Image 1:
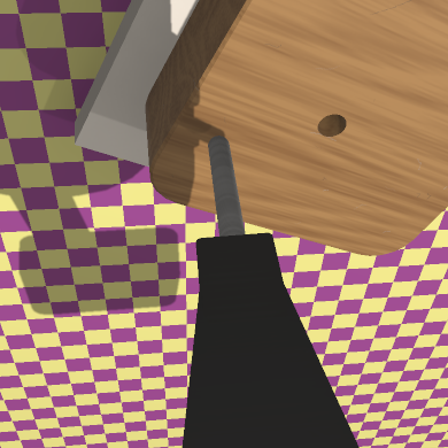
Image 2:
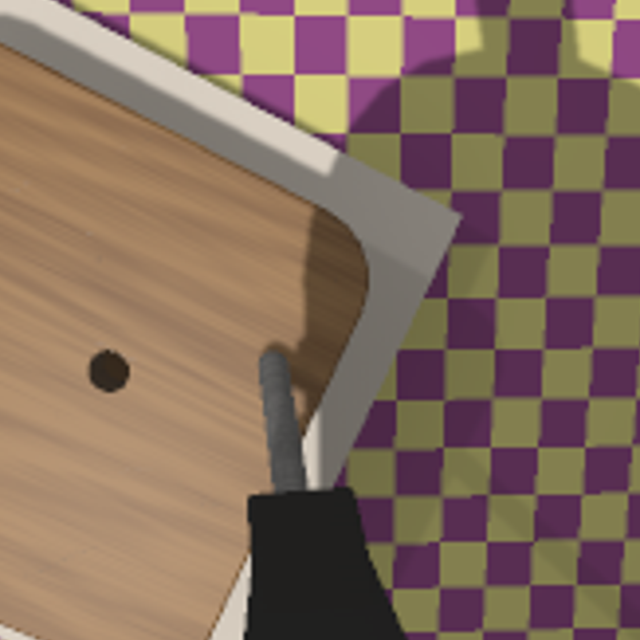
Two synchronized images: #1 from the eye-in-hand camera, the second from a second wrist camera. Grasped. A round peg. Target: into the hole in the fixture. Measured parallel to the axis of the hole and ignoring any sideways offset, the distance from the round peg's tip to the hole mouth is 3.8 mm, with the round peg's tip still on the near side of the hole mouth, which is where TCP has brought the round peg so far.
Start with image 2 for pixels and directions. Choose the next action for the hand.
Swing the round peg's tail end 2 deg left and 19 deg up in the image, pivoting on its tip. Move the round peg 27.7 mm left and 1.4 mm down in the image. Then push it straight in.
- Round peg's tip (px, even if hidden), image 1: [218, 145]
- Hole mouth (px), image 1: [332, 125]
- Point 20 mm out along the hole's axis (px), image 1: [347, 186]
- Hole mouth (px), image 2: [108, 371]
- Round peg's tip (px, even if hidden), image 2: [272, 364]
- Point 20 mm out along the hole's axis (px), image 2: [93, 383]
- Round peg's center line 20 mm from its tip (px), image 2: [280, 418]
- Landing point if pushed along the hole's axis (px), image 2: [272, 362]
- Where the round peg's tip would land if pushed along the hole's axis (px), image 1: [217, 133]

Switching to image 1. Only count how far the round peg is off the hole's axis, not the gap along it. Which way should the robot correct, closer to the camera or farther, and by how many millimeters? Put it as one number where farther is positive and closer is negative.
+5.0 mm

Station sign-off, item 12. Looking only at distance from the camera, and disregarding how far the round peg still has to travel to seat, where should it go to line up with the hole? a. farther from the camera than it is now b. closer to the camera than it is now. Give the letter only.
a

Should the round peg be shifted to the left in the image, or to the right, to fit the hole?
It should be shifted to the right.

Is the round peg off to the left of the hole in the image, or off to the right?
It's off to the left.
